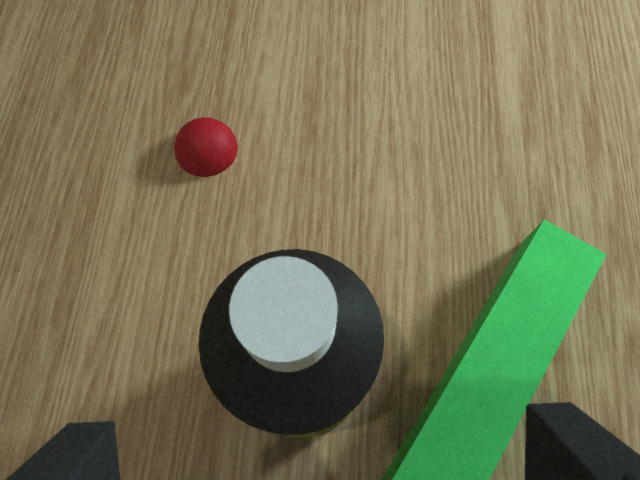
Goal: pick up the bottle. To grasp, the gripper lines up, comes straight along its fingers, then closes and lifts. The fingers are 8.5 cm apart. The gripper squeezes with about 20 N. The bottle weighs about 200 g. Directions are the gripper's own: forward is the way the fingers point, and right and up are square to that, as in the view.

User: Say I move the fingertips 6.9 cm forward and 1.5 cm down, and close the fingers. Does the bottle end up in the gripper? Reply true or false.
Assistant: true

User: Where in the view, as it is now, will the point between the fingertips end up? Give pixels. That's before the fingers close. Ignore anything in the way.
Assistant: [321, 386]

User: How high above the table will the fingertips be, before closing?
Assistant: 7.0 cm

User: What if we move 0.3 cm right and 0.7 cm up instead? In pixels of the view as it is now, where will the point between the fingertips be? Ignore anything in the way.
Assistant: [337, 429]

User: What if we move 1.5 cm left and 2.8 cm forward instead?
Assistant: [264, 401]

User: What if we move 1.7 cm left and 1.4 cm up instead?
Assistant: [236, 399]

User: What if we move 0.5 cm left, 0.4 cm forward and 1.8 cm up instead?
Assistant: [297, 370]

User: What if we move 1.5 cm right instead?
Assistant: [394, 456]

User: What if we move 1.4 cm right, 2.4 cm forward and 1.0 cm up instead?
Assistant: [373, 366]
